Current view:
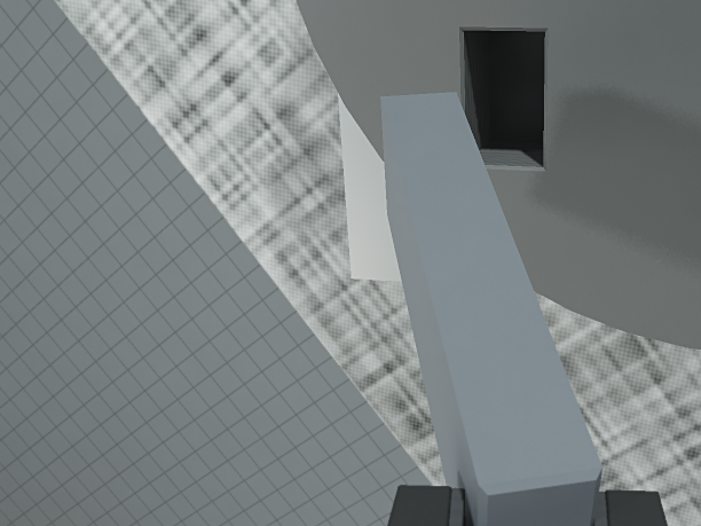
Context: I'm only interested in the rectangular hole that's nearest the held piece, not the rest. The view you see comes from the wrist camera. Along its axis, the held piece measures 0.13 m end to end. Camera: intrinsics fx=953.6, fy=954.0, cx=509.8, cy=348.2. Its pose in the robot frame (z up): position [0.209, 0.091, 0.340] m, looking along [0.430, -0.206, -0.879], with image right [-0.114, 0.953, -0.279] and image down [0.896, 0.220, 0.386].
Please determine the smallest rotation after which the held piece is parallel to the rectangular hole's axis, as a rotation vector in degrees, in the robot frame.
[24, -14, 2]
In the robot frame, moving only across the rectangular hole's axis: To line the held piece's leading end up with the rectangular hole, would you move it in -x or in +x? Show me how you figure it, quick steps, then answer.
Move right ≈ 14.4 mm, along [-0.12, 0.99, -0.10]
Move down in the image ≈ -7.4 mm, along [0.99, 0.12, 0.00]
x: 14.4 × -0.12 + -7.4 × 0.99 = -9.1 mm
Final answer: -x
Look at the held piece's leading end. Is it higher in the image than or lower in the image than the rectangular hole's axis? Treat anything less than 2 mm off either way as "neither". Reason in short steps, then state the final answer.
Tip at (419, 153), rectangular hole at (503, 100)
Gap along the axis ≈ 40.1 mm
Pushed straight in, it lands at (455, 124)
Its miss has a component of 25.6 px down in the image
Scale that way ≈ 3.46 px/mm
Offset = 25.6 / 3.46 = 7.4 mm
Final answer: Lower
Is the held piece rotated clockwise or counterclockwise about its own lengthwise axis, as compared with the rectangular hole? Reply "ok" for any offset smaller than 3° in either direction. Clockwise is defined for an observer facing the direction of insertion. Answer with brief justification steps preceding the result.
Across its tip, its midline runs from (388, 155) to (451, 151)
Matched to the rectangular hole, that would run from (388, 156) to (451, 150)
So it's rolled about 2° clockwise
Final answer: ok
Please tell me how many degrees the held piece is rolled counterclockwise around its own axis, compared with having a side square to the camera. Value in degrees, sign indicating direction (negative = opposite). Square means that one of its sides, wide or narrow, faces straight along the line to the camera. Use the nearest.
-13
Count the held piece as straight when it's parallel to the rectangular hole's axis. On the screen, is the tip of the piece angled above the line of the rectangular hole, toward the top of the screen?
Yes
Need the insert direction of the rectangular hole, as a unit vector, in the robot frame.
[0.01, -0.10, -0.99]
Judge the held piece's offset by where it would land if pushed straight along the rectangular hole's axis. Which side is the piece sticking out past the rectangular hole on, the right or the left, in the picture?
left
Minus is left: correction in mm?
14.4 mm
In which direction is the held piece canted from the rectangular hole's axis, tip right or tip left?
Left
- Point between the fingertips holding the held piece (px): (527, 514)
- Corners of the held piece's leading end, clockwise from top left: (385, 98), (450, 94), (451, 203), (390, 208)
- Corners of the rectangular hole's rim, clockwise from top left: (462, 30), (544, 31), (542, 168), (465, 164)
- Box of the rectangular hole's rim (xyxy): [462, 30, 544, 168]
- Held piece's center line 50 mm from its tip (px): (452, 263)
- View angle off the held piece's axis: 29°
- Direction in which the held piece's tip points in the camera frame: [-0.21, -0.64, 0.74]
